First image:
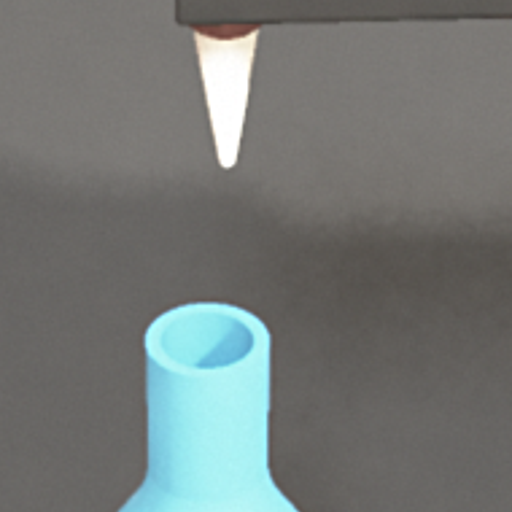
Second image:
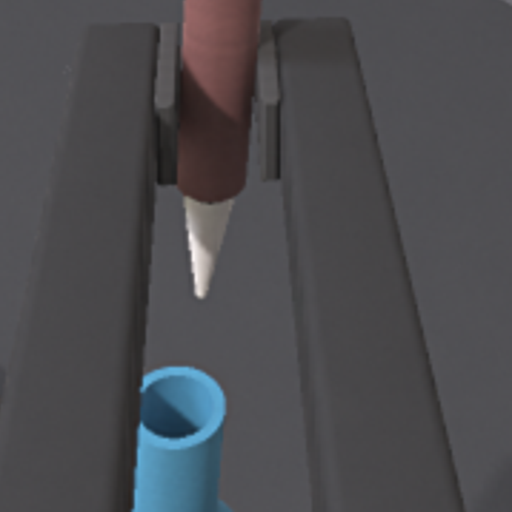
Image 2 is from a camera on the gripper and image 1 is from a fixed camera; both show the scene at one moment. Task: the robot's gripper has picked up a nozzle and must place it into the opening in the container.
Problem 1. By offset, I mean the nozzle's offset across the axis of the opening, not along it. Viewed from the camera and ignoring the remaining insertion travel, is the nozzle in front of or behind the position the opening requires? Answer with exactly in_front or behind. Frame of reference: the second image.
in_front
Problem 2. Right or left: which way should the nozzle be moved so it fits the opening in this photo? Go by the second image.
left
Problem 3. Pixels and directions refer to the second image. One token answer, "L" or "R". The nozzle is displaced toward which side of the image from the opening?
R
